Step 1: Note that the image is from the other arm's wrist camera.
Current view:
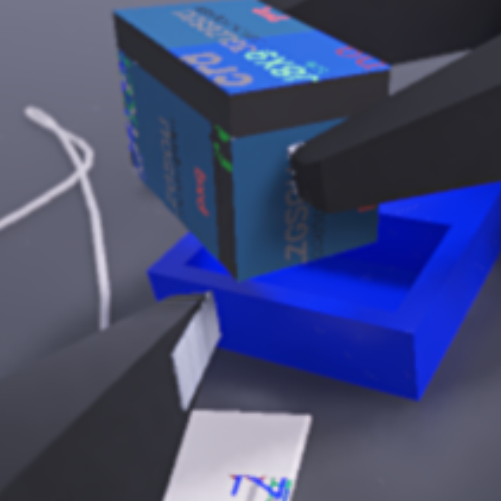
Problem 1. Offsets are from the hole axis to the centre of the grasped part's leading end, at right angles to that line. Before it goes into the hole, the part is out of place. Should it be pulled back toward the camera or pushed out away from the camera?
Pushed out
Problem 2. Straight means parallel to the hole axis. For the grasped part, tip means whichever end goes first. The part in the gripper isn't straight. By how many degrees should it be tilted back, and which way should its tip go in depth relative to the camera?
2°, tip away from the camera
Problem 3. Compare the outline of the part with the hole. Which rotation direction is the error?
Clockwise
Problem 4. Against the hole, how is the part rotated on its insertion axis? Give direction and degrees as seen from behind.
Clockwise 30°
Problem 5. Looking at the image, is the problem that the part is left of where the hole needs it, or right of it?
It's left of it.
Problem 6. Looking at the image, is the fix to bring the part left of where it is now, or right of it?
The fix is to bring it right.
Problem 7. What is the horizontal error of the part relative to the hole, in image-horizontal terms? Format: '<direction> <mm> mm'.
left 14.2 mm
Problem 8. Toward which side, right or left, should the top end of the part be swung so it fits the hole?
left
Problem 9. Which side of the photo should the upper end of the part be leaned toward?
The left.
